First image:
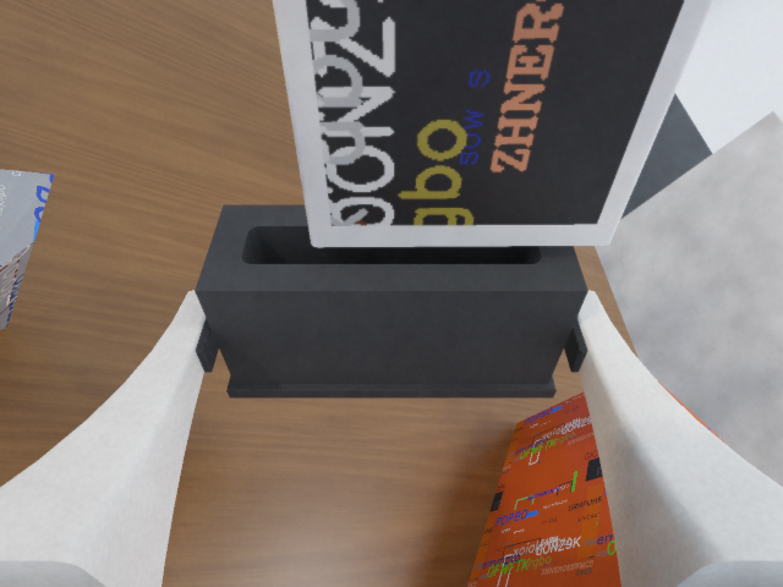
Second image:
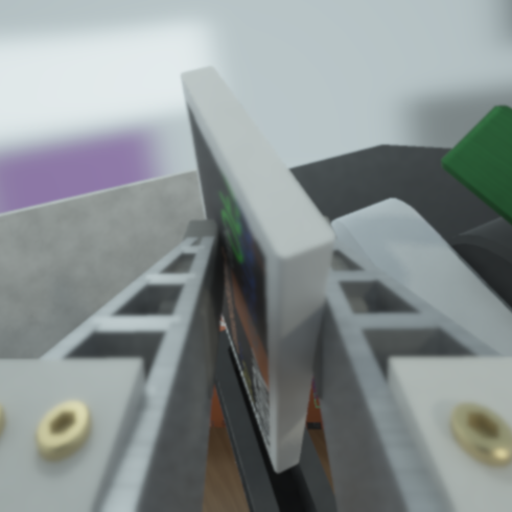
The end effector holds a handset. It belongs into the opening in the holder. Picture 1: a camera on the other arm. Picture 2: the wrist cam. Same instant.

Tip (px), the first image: [459, 231]
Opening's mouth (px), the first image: [391, 244]
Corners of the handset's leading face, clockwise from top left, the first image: [314, 217], [598, 215], [611, 245], [310, 247]
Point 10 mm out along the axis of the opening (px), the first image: [391, 202]
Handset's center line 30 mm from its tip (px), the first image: [480, 66]
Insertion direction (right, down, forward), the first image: [0.00, 0.66, 0.75]
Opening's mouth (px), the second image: [266, 420]
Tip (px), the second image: [254, 377]
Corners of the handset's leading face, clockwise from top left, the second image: [220, 313], [239, 306], [300, 462], [276, 474]
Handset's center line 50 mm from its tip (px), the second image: [249, 305]
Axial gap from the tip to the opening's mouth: 4.1 mm
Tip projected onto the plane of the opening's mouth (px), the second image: [255, 381]
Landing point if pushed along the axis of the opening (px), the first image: [457, 247]
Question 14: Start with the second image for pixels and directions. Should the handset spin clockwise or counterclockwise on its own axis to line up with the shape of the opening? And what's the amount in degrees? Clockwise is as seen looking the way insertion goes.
Clockwise, 1 deg
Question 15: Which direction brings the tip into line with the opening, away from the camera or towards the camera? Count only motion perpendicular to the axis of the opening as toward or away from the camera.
Towards
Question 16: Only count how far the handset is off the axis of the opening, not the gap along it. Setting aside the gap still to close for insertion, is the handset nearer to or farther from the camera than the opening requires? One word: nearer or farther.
farther
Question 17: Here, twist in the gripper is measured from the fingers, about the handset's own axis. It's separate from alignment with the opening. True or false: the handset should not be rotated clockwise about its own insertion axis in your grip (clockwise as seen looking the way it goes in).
False
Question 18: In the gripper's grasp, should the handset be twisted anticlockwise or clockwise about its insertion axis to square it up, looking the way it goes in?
Clockwise
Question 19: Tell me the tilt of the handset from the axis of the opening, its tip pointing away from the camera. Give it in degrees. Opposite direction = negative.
0
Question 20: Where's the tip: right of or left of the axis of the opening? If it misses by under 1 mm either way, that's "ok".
Left
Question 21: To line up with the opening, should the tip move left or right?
Right
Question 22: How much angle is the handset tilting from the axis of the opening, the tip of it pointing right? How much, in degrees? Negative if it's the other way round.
0
